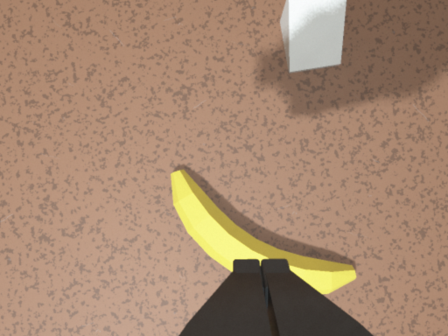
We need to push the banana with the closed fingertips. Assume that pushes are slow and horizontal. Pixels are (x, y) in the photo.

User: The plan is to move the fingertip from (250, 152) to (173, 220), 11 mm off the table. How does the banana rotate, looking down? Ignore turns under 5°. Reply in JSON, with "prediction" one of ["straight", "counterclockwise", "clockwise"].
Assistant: {"prediction": "counterclockwise"}
